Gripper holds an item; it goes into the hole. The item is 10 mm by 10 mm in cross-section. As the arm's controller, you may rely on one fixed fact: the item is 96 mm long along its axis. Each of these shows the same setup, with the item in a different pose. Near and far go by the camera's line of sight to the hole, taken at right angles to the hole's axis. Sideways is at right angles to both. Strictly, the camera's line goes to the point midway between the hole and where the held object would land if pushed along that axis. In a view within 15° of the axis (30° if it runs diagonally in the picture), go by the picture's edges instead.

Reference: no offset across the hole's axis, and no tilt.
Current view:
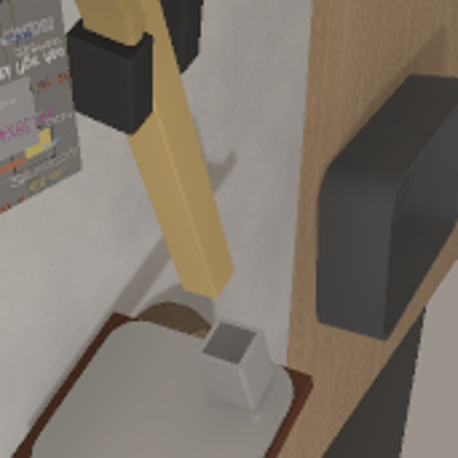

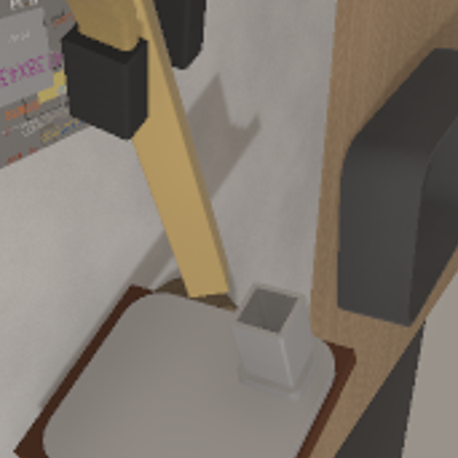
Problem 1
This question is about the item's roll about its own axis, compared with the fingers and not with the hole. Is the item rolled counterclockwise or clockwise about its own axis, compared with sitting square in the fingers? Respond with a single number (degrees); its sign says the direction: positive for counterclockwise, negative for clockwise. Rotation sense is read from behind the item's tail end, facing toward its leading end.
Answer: 29

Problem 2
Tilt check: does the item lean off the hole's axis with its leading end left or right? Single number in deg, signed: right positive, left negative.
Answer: 0

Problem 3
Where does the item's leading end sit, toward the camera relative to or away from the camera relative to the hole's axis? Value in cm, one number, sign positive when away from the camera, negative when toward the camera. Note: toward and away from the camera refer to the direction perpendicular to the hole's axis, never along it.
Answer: 0.84

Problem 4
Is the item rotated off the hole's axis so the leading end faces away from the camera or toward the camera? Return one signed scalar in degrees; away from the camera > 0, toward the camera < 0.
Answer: 0
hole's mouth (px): [267, 309]
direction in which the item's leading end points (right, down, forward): [0.28, 0.60, 0.75]

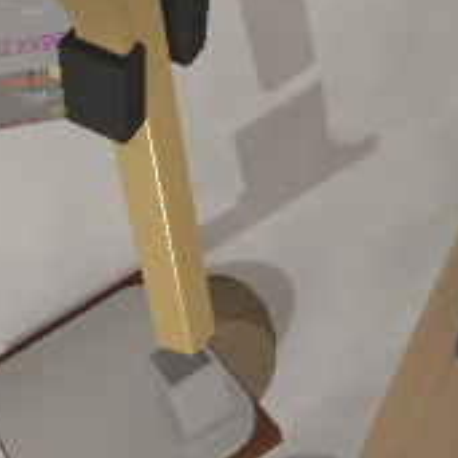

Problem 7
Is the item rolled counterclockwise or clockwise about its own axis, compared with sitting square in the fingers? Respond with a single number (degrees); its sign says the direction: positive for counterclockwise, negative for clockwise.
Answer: 1

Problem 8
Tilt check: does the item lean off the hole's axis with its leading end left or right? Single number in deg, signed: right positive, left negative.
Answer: -9

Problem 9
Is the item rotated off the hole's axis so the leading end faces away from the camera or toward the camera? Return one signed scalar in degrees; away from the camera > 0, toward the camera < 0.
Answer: -16
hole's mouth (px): [179, 358]
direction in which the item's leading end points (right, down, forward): [0.19, 0.82, 0.53]

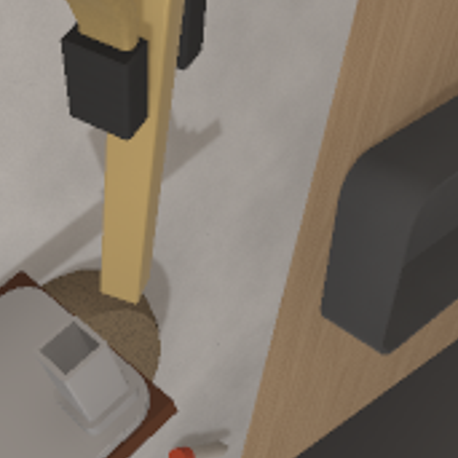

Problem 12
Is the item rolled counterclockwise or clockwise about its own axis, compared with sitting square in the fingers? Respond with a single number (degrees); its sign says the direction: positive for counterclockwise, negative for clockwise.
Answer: 11

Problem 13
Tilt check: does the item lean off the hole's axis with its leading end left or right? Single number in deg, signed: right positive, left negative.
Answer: -17

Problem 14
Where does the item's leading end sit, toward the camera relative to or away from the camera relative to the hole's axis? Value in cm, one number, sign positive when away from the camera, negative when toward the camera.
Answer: 0.71
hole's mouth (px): [69, 347]
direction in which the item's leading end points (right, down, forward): [-0.08, 0.60, 0.80]

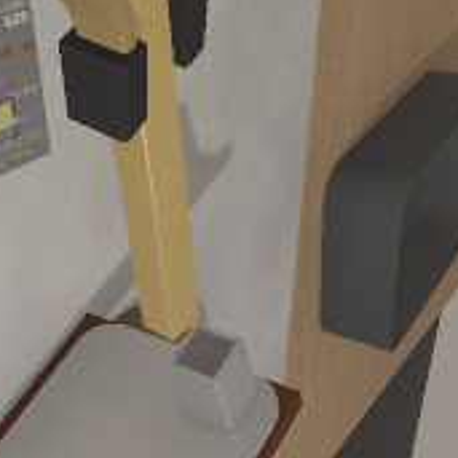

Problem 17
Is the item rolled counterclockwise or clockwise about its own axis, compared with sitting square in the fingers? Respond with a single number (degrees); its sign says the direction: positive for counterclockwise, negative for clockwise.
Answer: -11

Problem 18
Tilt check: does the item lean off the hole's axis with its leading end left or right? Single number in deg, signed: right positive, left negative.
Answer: -10

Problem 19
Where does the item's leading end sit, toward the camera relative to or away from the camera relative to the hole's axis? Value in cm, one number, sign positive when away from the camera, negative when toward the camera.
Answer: 0.50

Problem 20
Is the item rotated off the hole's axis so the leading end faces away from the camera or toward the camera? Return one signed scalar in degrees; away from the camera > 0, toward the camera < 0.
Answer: -8
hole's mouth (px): [205, 352]
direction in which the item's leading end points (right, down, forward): [0.13, 0.76, 0.63]

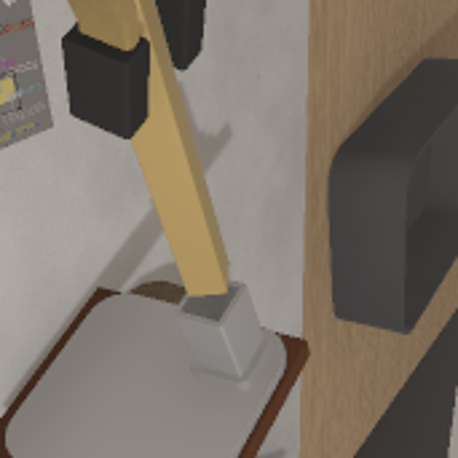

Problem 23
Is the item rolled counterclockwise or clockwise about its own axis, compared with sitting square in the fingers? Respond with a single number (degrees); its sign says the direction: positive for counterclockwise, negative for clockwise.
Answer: 24

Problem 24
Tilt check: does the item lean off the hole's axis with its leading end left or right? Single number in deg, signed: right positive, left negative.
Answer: -2

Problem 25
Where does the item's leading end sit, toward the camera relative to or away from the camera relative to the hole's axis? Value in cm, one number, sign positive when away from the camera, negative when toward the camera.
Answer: 0.20

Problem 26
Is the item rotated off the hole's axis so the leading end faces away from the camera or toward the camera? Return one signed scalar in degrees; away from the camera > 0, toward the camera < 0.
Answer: 3
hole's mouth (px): [209, 299]
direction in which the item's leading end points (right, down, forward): [0.28, 0.60, 0.75]

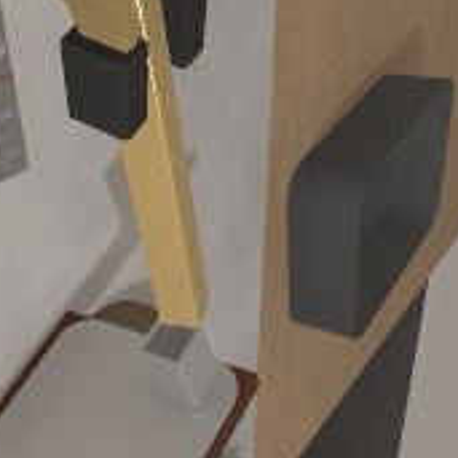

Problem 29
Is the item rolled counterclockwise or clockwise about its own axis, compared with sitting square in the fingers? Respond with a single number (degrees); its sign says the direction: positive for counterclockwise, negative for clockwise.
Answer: 16

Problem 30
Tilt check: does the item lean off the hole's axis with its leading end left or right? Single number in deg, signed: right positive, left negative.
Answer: -8

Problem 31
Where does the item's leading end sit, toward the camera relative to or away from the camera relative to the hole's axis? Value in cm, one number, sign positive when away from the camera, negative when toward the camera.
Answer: -1.27

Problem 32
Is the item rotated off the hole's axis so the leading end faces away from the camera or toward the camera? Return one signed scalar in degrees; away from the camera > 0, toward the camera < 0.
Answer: -7
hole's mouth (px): [169, 340]
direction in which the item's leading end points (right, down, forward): [0.18, 0.73, 0.66]

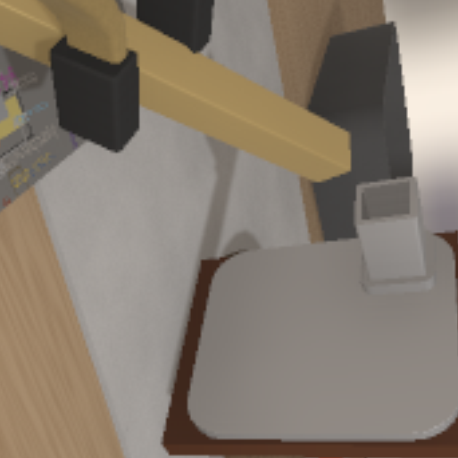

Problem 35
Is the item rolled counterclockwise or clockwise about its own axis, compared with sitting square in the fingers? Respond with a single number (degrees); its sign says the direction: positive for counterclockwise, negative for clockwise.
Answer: 9

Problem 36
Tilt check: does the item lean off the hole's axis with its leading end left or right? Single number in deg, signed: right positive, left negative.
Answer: 28

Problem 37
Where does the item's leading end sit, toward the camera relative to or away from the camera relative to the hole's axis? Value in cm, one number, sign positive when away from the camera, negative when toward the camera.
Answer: 0.42

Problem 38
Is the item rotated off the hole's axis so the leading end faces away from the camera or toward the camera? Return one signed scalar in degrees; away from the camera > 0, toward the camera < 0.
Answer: 21
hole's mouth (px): [385, 200]
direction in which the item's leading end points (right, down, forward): [0.76, 0.14, 0.63]
